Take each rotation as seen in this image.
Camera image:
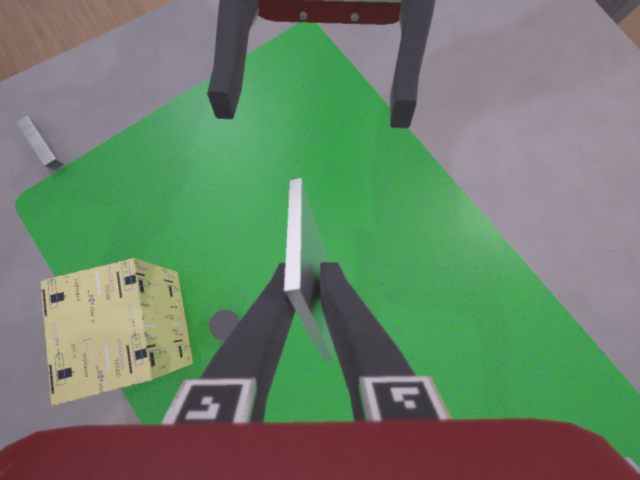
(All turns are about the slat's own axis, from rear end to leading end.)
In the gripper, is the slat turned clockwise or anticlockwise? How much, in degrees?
13 deg anticlockwise
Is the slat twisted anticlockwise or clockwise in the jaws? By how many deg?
13 deg anticlockwise
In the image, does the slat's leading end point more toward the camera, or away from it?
away
